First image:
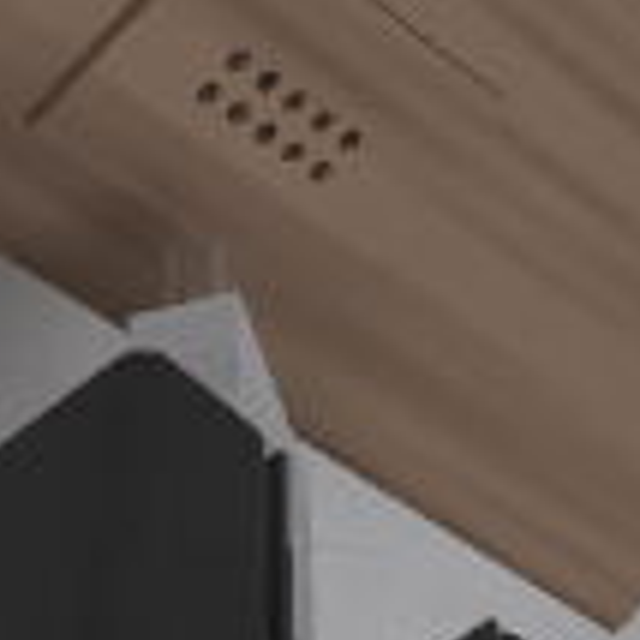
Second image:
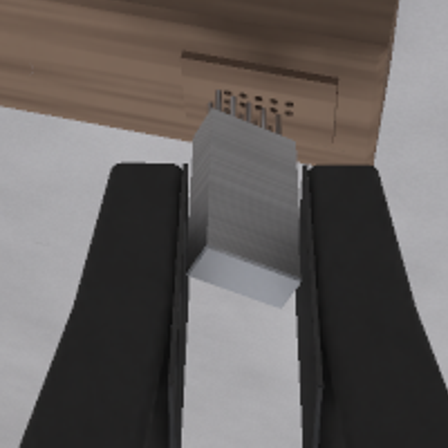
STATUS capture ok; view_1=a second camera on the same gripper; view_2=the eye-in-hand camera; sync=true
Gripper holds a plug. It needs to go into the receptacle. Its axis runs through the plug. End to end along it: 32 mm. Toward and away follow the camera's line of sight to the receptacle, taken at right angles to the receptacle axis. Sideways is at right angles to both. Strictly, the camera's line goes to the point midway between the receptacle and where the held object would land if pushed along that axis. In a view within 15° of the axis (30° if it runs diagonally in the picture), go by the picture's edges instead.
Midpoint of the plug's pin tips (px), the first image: x=220, y=320
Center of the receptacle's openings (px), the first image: x=281, y=118
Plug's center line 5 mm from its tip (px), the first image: x=220, y=380
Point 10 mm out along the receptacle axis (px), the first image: x=346, y=215
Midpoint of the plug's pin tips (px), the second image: x=244, y=110
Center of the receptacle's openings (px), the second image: x=258, y=103
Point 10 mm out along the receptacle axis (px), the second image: x=244, y=155
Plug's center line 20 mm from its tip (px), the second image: x=244, y=206
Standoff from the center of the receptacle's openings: 8.1 mm
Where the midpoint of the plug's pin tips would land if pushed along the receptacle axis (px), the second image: x=256, y=67
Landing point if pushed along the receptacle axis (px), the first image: x=172, y=238

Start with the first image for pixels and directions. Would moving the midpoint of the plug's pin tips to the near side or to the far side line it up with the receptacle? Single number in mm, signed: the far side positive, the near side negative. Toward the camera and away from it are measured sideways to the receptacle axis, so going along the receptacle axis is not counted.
-3.2

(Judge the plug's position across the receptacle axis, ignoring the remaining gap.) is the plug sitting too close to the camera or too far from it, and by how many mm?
too far from the camera, 3.2 mm

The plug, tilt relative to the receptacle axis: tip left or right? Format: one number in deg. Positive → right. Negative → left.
19

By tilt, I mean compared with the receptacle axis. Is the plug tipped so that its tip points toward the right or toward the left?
Its tip points toward the right.

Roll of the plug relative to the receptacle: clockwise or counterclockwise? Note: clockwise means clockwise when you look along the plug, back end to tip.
Clockwise

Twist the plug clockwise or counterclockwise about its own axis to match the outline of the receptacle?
Counterclockwise

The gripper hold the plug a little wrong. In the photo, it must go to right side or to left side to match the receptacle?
Right side

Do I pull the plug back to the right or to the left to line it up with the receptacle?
right

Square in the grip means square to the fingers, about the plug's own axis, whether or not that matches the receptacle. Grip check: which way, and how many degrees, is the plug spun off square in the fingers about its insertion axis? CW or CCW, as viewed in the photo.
CW 27°

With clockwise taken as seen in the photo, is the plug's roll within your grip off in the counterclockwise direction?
No
